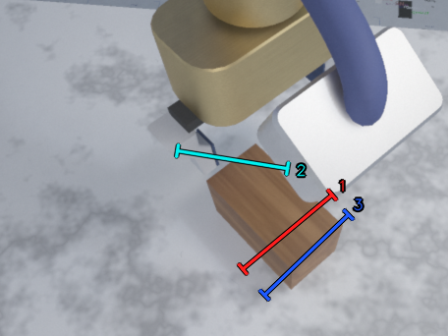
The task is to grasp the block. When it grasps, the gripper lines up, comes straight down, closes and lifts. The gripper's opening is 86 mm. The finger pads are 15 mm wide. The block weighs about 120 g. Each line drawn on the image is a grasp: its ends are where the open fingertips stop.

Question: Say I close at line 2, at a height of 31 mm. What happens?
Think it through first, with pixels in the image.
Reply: Open fingertips: [177, 150] and [287, 168]
Way in: clear.
The fingers overlap it by 17 mm from their tips.
They meet a corner or a slope.
That's too steep for friction to hold.
Answer: It slips out as the fingers close.
